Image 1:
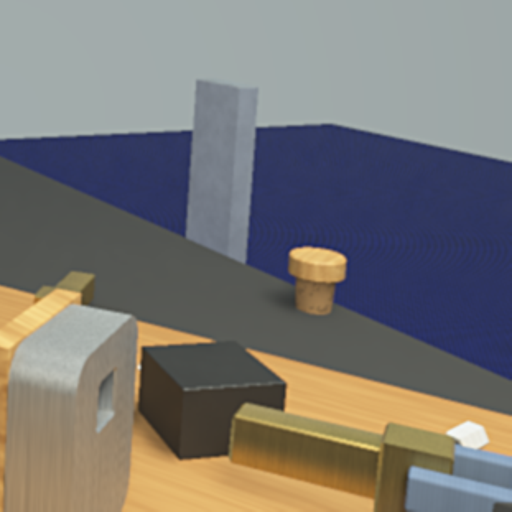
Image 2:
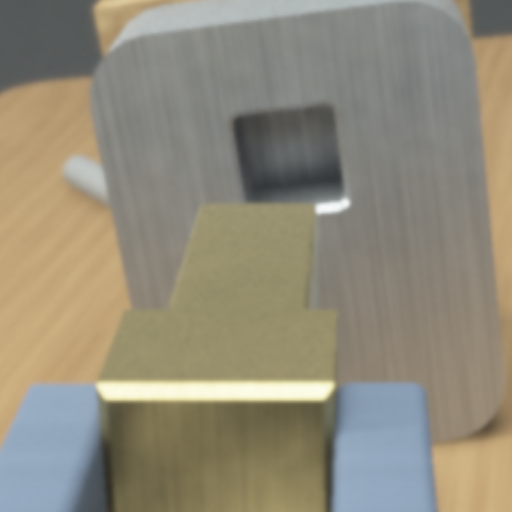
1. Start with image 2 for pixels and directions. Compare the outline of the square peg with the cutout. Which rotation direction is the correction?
Counterclockwise
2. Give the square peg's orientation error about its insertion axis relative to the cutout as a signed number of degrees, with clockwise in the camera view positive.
7.2°
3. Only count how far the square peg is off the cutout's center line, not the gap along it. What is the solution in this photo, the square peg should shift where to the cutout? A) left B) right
B
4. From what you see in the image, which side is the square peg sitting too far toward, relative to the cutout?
The left
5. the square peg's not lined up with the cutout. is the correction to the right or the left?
to the right
